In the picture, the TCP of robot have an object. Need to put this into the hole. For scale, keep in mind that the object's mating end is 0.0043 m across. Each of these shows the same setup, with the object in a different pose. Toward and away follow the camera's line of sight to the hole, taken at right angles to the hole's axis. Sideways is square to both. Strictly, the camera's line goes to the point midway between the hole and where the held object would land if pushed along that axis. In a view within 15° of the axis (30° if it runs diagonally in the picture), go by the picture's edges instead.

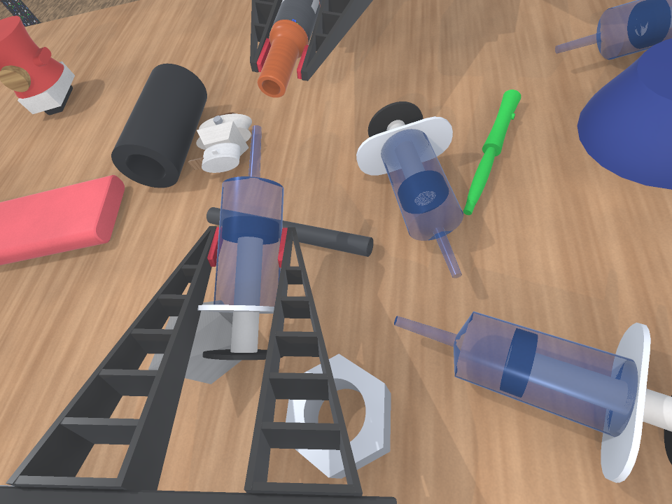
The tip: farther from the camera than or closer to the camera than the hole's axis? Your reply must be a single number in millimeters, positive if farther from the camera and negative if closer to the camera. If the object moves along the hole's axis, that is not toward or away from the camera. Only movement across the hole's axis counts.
-1.5
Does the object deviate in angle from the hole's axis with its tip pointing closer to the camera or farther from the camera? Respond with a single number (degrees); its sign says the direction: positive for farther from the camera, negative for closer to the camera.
-7
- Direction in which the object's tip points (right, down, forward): [0.02, -0.98, 0.19]
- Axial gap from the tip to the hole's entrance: 21.7 mm

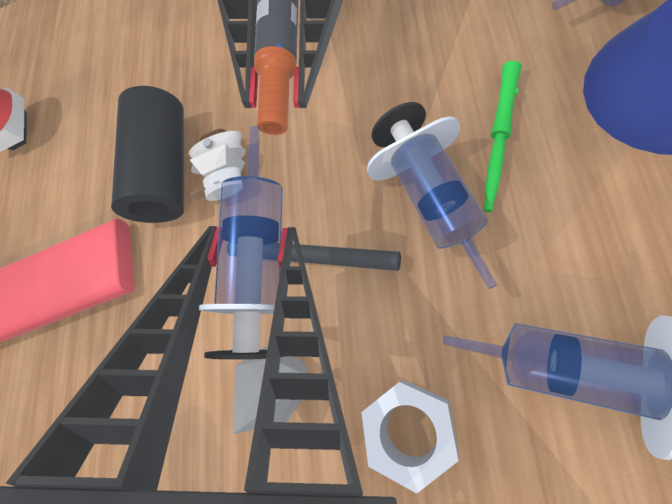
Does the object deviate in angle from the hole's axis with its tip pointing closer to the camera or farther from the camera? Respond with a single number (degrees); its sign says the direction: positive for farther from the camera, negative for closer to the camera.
1
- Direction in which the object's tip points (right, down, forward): [0.00, -0.98, 0.20]
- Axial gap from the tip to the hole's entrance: 0.2 mm

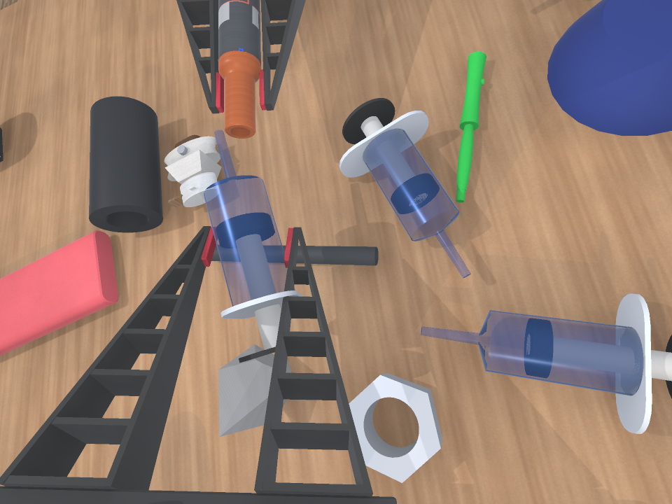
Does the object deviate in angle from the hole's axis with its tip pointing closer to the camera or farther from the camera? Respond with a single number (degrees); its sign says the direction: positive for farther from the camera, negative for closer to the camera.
4
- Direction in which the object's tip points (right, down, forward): [-0.30, -0.94, 0.19]
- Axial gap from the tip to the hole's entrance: 0.6 mm

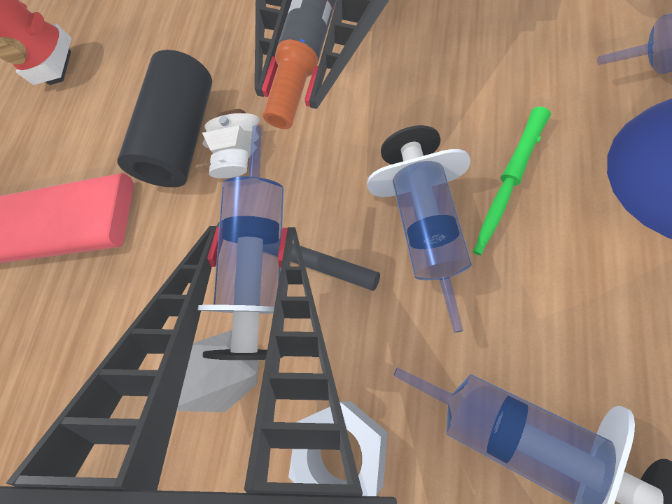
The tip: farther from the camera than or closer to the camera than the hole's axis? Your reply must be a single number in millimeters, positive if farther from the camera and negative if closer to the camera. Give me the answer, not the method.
3.1
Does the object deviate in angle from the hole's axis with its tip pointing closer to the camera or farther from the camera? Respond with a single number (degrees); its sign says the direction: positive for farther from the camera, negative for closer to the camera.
4
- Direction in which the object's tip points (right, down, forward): [0.02, -0.98, 0.19]
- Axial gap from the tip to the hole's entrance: 3.8 mm

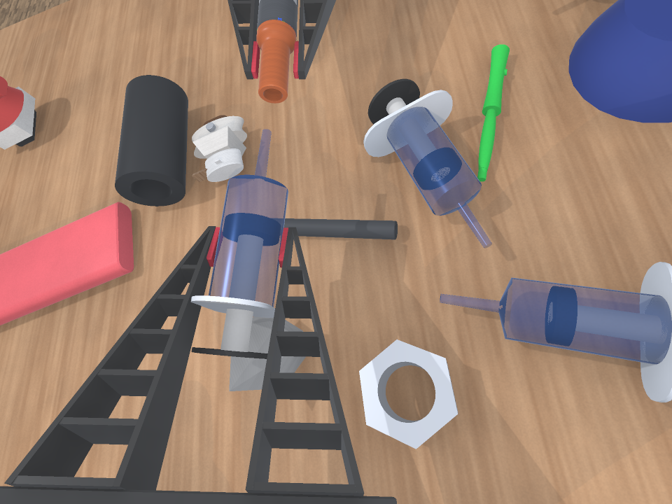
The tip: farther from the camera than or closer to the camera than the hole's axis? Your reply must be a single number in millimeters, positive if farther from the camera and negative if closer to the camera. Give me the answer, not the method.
-0.1
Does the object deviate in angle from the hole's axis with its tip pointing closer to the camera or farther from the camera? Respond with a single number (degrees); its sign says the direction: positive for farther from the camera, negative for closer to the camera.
-1
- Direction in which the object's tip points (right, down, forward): [0.09, -0.96, 0.26]
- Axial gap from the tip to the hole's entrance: 17.0 mm

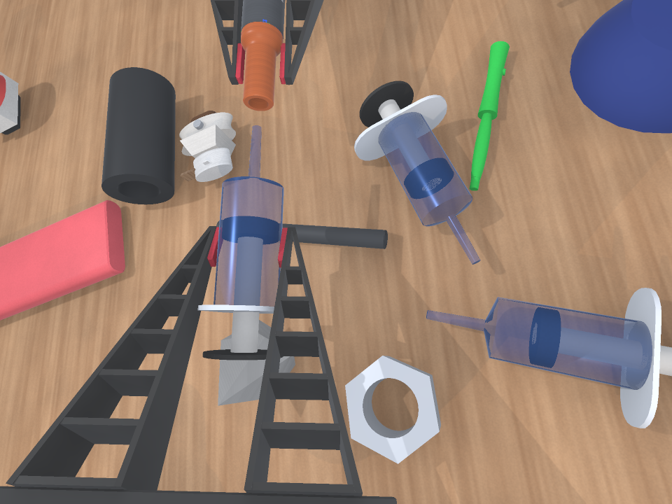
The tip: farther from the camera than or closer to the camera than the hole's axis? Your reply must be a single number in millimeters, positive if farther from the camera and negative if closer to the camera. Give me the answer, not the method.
0.0
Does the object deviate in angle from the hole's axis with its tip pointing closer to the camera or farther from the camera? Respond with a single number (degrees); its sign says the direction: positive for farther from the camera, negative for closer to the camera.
0
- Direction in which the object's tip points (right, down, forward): [0.02, -0.98, 0.19]
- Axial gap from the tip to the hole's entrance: 10.0 mm

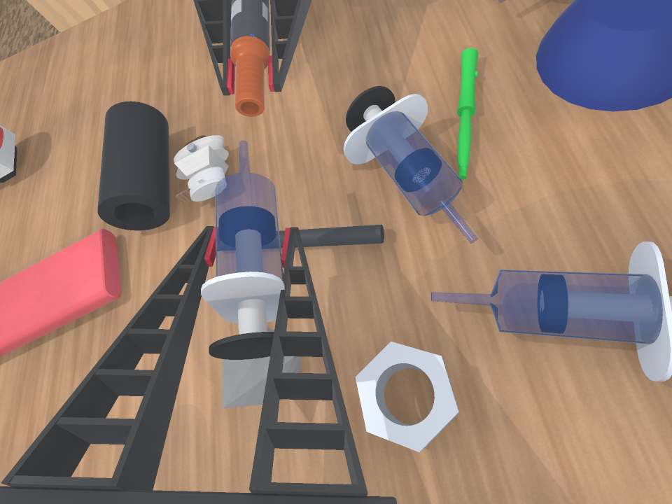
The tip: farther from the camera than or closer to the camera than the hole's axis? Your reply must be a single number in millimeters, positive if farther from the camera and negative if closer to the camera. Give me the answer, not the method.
6.1
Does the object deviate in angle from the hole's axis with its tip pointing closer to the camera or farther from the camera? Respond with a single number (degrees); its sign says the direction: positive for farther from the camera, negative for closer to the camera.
9
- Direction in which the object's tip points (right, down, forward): [-0.14, -0.88, 0.45]
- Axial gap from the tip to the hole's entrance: 12.7 mm

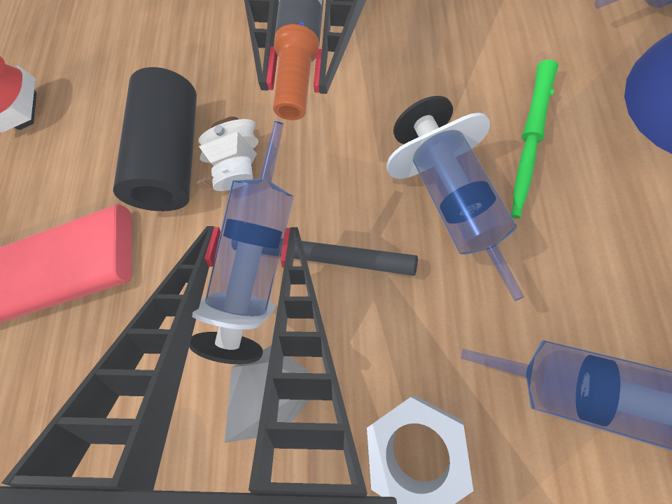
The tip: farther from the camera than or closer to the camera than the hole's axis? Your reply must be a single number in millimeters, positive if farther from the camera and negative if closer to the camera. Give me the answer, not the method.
1.7
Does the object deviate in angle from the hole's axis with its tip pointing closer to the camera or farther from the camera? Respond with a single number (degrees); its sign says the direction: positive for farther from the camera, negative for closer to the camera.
-17
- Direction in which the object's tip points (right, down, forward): [0.24, -0.97, -0.06]
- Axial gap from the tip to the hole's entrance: 3.8 mm
